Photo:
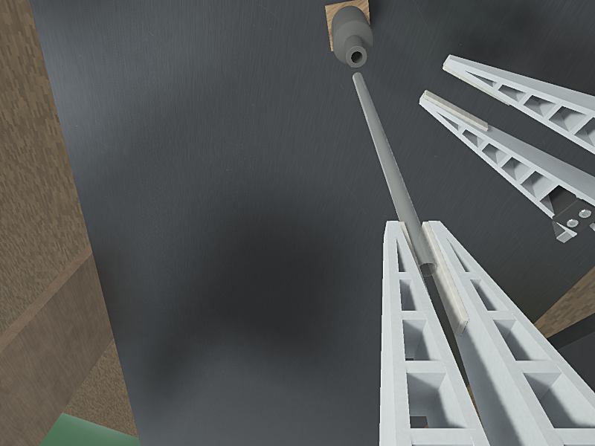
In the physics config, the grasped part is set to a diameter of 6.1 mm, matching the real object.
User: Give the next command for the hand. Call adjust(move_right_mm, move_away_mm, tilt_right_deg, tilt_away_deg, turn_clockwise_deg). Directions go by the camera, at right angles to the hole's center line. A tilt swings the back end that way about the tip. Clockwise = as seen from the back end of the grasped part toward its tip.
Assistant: adjust(2.5, -9.8, -3, -2, 0)
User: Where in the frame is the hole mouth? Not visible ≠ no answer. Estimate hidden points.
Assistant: (356, 57)
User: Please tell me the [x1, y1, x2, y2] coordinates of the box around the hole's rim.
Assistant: [351, 51, 362, 63]
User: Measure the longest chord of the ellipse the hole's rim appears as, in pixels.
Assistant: 12 px
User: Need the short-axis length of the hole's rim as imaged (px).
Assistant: 11 px
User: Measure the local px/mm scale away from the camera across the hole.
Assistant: 1.6
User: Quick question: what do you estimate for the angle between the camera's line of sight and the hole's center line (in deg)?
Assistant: 15°
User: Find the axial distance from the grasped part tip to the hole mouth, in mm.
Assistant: 7.3 mm
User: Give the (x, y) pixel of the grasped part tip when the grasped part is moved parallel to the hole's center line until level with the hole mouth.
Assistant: (356, 73)
